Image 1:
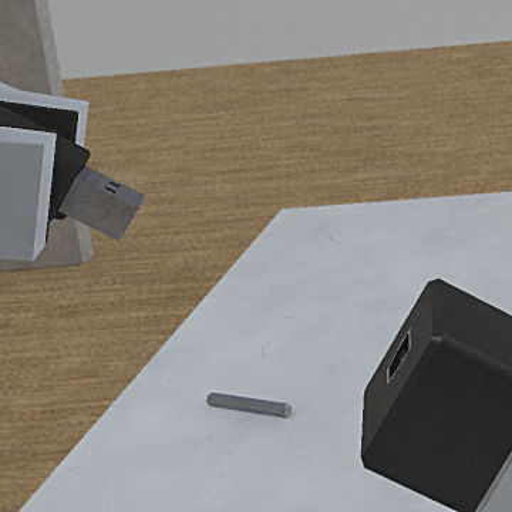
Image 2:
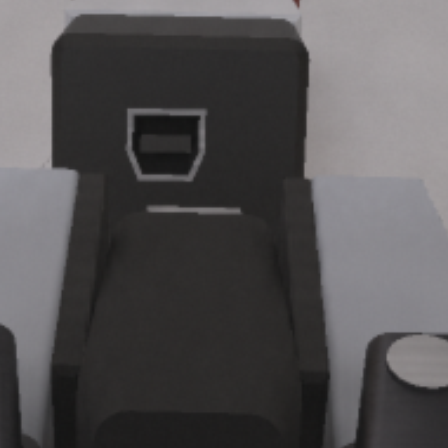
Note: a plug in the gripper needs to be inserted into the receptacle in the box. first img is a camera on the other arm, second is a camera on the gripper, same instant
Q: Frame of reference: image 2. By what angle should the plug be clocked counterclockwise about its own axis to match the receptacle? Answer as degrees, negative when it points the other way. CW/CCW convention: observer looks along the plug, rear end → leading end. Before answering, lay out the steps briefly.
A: Across its leading end, its midline runs from (147, 246) to (239, 248)
Matched to the receptacle, that would run from (147, 246) to (239, 248)
So it's rolled about 0°
Answer: 0

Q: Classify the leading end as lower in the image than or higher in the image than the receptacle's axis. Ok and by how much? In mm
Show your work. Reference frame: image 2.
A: Leading end at (193, 247), receptacle at (165, 144)
Gap along the axis ≈ 55.2 mm
Pushed straight in, it lands at (196, 126)
Its miss has a component of 18.4 px toward the top of the picture
Scale that way ≈ 7.79 px/mm
Offset = 18.4 / 7.79 = 2.4 mm
Answer: 2.4 mm higher

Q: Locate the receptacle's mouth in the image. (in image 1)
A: (398, 357)

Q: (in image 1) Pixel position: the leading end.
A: (132, 219)

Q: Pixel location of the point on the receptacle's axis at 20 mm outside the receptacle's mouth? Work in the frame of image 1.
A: (304, 310)

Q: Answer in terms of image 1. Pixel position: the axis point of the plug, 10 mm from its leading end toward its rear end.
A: (80, 193)

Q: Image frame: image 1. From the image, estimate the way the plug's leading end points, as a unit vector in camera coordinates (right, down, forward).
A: [0.85, 0.48, 0.21]

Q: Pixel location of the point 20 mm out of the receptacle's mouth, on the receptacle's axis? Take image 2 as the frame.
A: (161, 181)

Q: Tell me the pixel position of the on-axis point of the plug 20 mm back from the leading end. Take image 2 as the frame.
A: (191, 322)

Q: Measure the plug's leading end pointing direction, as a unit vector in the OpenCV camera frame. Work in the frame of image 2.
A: [0.01, -0.27, 0.96]

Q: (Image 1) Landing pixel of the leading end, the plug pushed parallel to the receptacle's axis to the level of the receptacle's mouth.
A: (405, 354)
